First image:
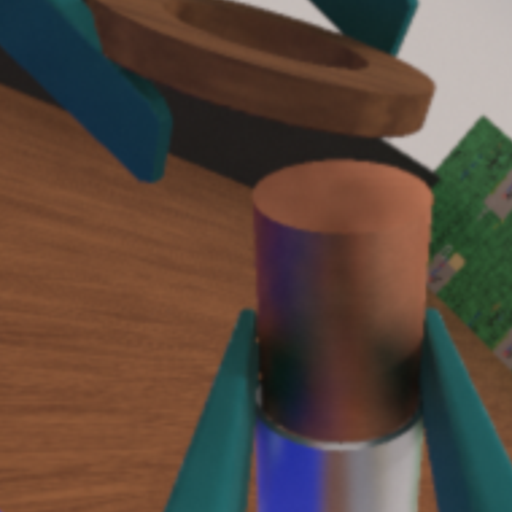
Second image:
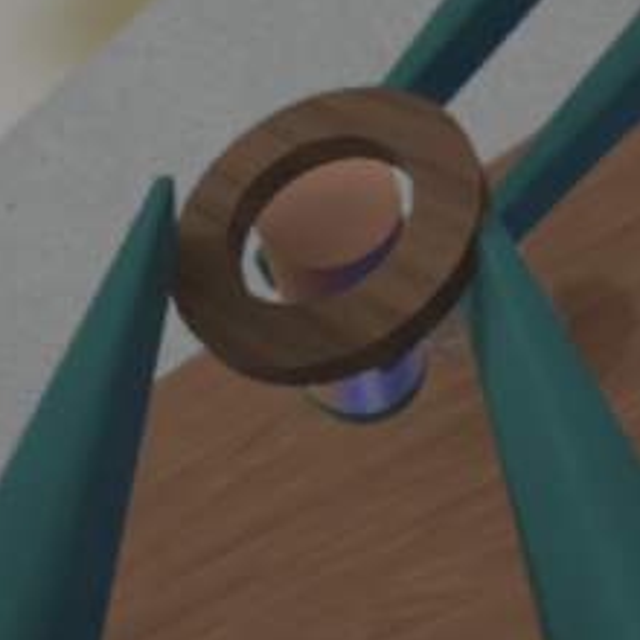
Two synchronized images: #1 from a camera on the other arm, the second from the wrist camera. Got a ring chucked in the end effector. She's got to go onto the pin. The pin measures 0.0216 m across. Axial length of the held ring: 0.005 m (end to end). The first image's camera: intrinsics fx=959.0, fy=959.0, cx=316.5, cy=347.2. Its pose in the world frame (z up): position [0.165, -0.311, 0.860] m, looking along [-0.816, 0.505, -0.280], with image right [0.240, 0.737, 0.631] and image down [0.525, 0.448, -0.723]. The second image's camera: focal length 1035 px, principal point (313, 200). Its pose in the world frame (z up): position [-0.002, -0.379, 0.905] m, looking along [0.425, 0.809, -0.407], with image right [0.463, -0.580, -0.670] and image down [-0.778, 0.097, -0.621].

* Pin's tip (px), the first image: (342, 194)
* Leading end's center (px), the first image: (257, 75)
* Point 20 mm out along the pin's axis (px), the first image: (344, 24)
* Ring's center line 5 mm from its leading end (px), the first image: (267, 34)
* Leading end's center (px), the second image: (331, 237)
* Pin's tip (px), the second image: (325, 201)
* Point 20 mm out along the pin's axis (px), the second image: (306, 118)
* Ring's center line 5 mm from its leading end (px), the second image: (316, 215)
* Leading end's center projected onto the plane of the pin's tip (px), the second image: (341, 281)
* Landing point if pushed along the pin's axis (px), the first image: (260, 167)
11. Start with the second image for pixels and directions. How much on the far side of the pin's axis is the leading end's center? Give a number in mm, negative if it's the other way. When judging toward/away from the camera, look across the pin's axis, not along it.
-13.3
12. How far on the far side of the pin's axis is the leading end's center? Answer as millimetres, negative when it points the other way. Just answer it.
-13.3
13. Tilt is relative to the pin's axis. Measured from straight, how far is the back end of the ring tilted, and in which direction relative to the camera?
9°, away from the camera
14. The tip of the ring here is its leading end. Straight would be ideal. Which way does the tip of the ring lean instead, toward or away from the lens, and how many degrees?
Toward the lens, 9°
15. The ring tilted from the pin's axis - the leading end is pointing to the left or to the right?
Right
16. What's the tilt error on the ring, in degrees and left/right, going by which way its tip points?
15° right
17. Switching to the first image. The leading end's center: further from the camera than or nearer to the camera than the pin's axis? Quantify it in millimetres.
Further, 8.6 mm
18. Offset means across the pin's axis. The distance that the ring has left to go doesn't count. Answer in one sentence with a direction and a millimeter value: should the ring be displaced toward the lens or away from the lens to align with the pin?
It should be displaced 8.6 mm toward the lens.
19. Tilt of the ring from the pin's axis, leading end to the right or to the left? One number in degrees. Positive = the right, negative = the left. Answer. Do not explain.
-16
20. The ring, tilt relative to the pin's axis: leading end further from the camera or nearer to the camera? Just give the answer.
Nearer
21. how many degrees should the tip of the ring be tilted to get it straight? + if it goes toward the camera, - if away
-6°
